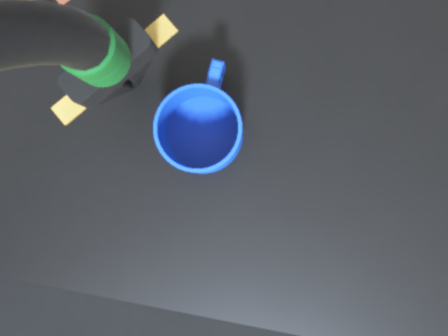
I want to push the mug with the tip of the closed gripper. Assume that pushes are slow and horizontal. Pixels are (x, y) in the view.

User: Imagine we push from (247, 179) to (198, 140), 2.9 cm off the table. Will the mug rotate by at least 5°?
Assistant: Yes
